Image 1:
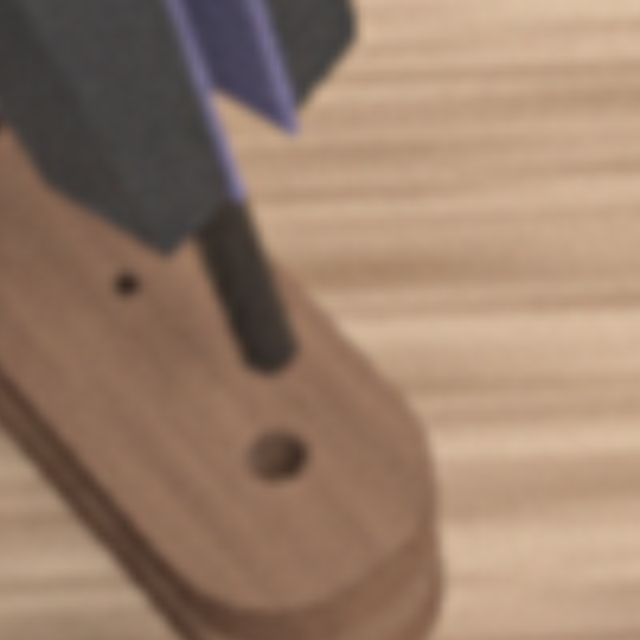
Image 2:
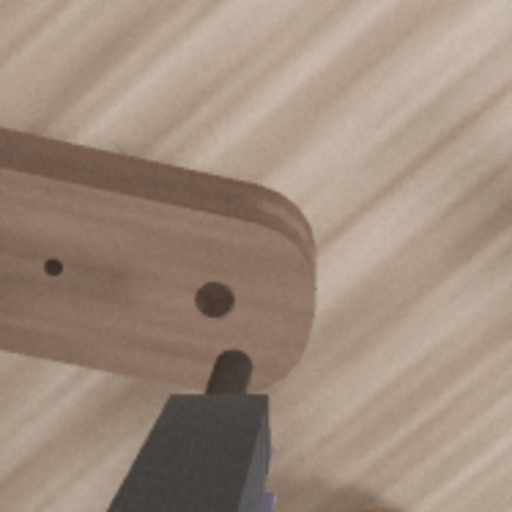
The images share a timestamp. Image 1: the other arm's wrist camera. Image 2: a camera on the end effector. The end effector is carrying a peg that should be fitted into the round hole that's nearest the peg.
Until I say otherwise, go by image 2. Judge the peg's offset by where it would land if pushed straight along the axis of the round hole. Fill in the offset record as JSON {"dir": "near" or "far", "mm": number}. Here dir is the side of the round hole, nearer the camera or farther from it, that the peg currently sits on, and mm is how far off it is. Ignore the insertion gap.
{"dir": "far", "mm": 1}

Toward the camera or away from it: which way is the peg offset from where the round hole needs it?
Away

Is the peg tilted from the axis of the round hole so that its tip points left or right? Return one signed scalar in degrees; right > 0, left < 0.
4

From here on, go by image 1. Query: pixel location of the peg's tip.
(268, 349)

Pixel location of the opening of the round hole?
(275, 453)

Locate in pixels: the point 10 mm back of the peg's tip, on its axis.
(236, 264)

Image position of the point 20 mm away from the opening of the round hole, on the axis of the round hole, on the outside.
(244, 308)

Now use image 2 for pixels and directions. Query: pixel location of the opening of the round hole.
(213, 300)

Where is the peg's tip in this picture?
(233, 367)

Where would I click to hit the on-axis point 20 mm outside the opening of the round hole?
(202, 355)

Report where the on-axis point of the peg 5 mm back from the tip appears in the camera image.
(227, 385)

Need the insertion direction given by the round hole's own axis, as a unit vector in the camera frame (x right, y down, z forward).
[-0.06, -0.32, 0.95]

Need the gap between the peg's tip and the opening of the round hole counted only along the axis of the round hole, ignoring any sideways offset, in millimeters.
20

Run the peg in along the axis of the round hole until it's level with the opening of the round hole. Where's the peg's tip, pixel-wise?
(241, 311)

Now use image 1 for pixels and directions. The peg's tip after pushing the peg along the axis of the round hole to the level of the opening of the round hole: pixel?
(298, 489)

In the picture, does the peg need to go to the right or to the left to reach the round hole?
It needs to go to the left.

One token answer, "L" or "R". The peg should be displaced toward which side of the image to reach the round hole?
L

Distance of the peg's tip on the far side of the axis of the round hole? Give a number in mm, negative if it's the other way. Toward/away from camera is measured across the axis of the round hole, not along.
-4

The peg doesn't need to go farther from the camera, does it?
Yes, it does.

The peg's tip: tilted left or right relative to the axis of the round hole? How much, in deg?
5° right

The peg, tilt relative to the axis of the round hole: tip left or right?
Right
